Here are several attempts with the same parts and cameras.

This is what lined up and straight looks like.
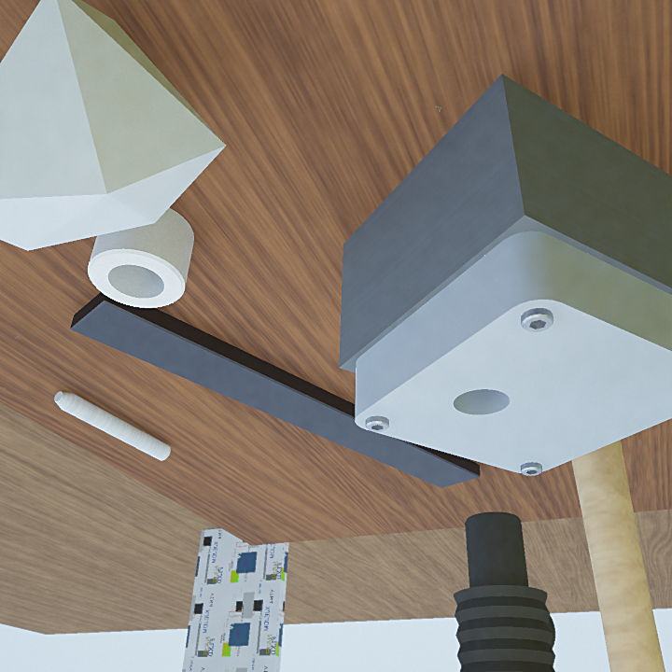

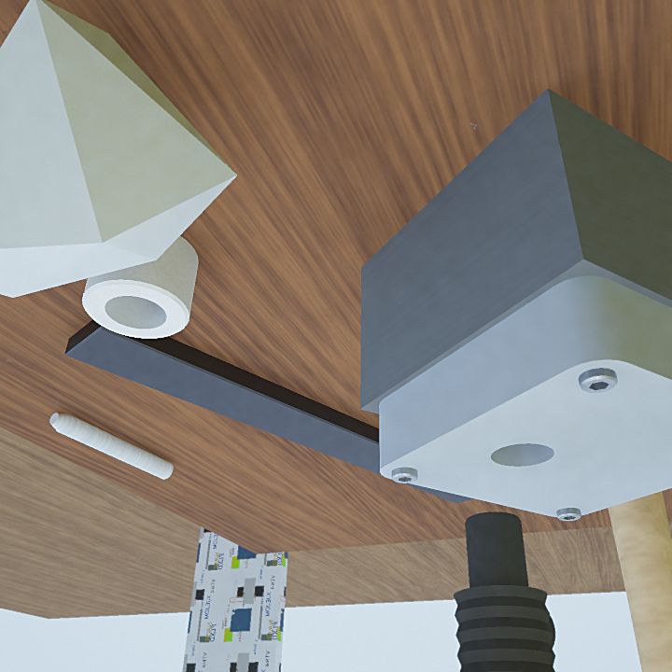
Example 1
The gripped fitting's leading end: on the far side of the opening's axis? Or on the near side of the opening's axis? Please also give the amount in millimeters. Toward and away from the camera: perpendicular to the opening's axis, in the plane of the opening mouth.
far side, 5.8 mm
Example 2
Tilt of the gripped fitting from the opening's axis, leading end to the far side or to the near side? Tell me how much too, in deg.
far side, 2°
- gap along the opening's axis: 11.0 mm

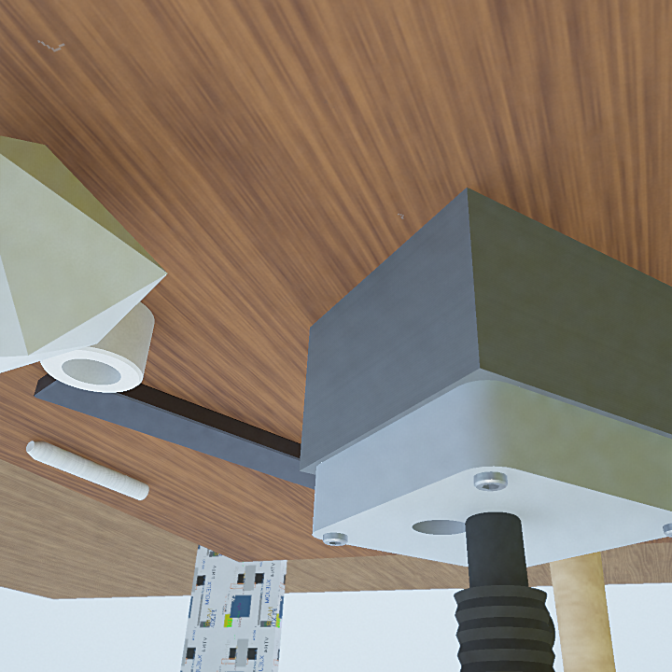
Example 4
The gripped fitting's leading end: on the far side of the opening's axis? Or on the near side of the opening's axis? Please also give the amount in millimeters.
near side, 7.1 mm
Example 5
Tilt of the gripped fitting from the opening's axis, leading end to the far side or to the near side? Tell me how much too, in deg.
far side, 2°
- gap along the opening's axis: 0.4 mm

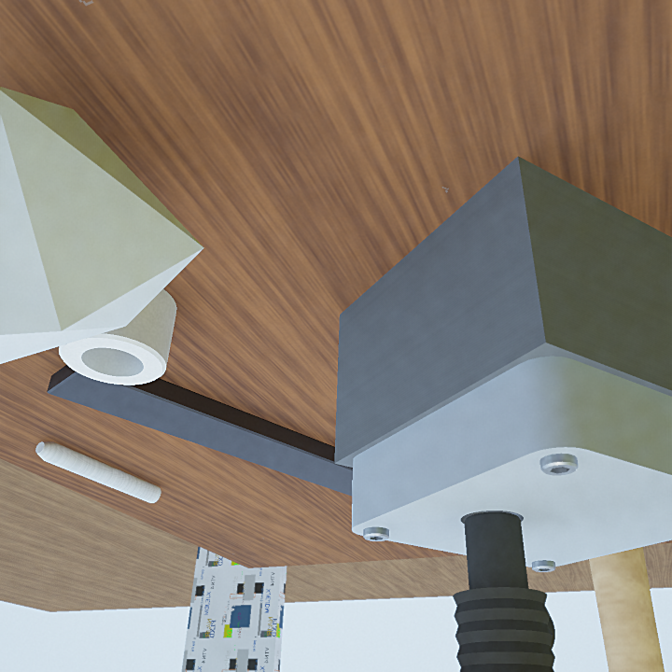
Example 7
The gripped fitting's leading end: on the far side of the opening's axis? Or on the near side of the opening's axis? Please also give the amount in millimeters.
near side, 0.6 mm
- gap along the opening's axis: 0.2 mm

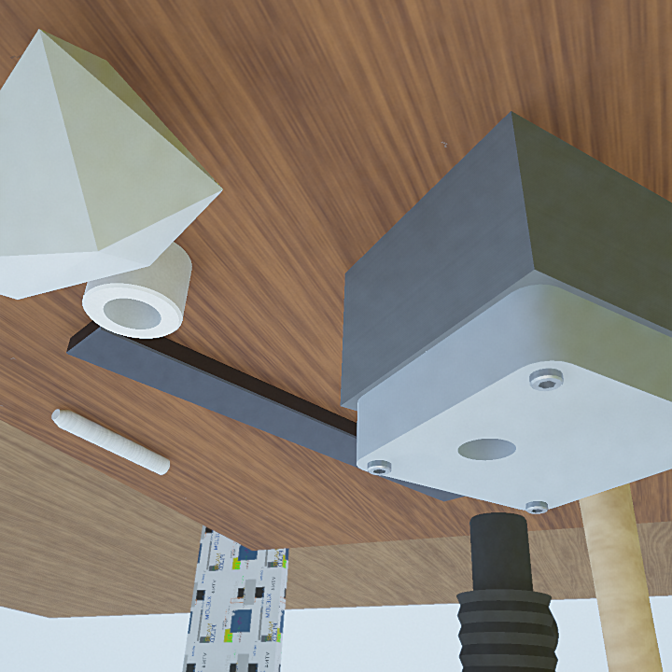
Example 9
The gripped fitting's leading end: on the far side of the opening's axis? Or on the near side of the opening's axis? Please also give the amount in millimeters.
near side, 4.1 mm
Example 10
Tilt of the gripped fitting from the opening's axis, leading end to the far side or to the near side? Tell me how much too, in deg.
near side, 2°
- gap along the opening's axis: 16.4 mm

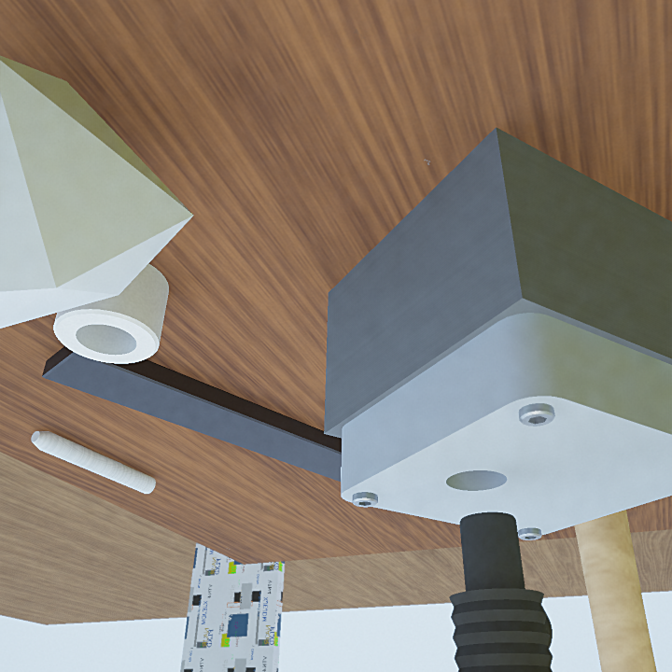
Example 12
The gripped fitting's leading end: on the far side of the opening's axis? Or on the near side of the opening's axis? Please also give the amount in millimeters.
near side, 0.7 mm
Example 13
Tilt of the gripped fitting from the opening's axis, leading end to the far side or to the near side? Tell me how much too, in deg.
near side, 2°
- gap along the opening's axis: 8.2 mm

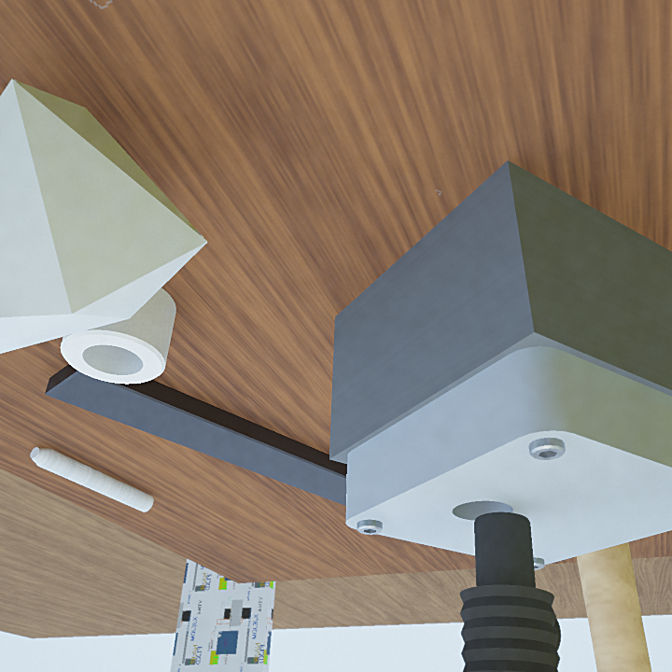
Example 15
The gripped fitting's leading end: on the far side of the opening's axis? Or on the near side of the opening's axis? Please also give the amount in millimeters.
near side, 1.5 mm
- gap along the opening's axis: 2.6 mm

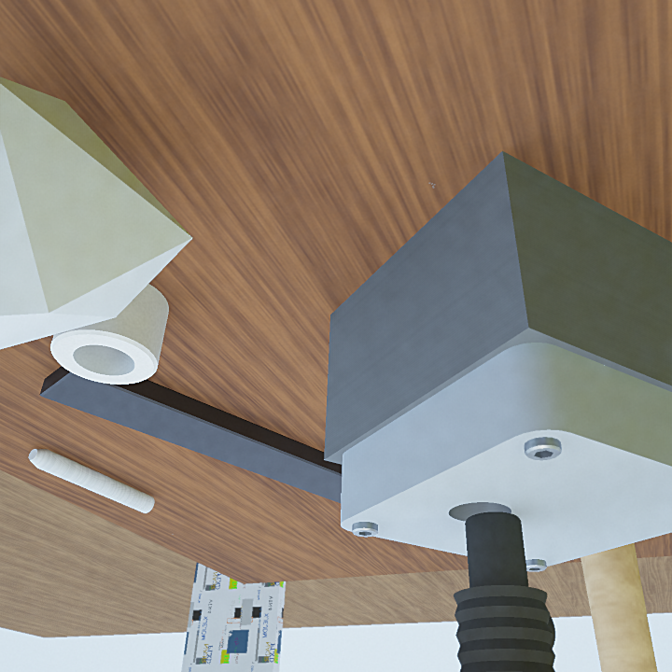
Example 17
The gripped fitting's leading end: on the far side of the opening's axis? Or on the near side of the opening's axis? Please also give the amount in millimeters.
far side, 1.8 mm
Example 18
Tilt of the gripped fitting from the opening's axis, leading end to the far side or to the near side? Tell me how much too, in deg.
0°
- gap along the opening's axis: 1.1 mm
